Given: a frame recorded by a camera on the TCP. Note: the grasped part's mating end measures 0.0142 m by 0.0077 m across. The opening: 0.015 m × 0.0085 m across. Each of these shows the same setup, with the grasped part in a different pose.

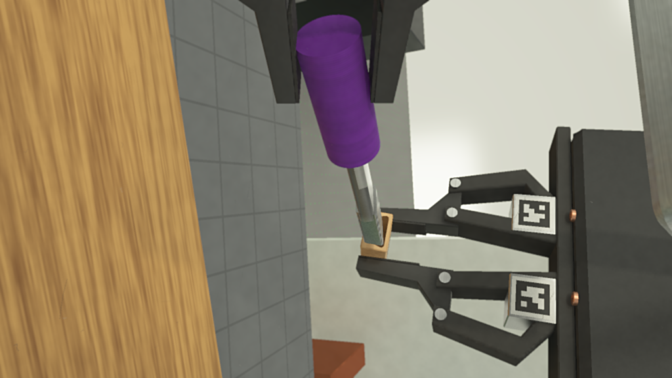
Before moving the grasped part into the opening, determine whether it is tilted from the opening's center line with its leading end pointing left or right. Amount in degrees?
right, 8°

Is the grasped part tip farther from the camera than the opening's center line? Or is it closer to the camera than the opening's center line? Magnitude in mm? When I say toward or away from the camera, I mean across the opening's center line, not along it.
closer, 6 mm
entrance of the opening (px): [376, 230]

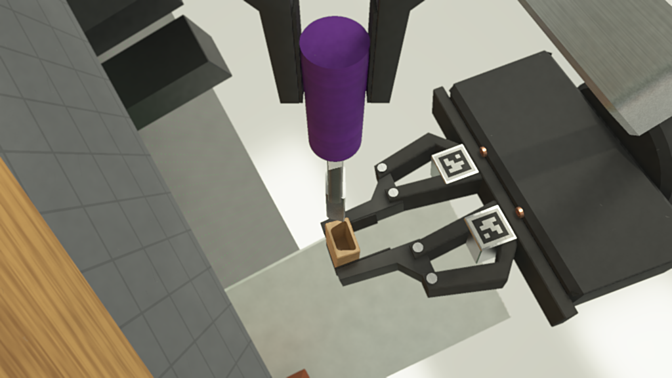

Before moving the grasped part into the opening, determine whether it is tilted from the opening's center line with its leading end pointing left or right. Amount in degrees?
0°

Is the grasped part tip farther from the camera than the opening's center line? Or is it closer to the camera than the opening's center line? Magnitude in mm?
farther, 5 mm
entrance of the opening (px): [342, 237]

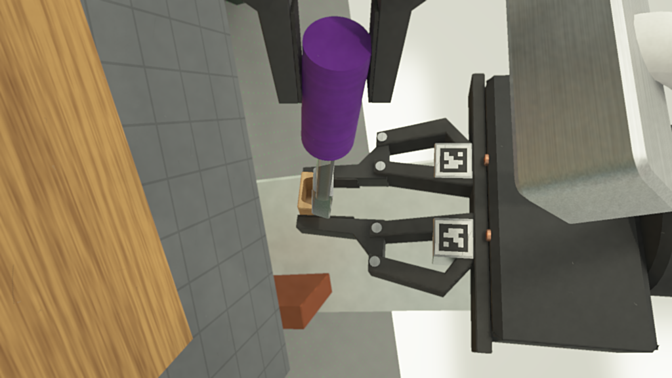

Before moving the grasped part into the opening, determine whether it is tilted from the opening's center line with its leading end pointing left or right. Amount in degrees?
left, 7°

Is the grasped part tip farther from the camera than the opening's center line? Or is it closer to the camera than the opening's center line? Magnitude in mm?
closer, 11 mm
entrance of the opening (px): [311, 190]

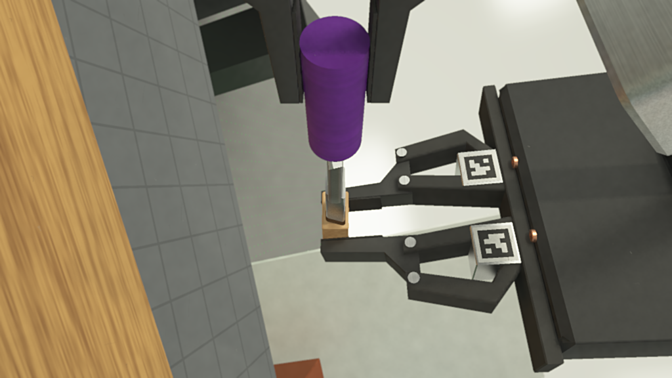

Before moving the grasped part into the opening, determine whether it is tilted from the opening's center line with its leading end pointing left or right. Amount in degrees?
0°

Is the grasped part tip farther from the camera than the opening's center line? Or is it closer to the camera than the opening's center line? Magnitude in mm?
0 mm
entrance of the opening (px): [335, 209]

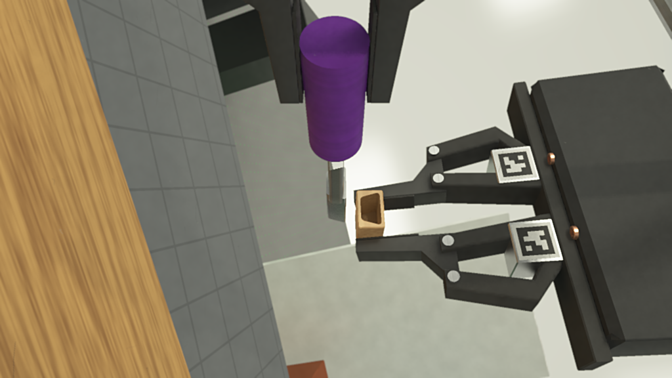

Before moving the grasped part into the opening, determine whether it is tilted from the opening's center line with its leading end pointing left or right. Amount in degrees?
0°
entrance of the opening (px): [370, 208]
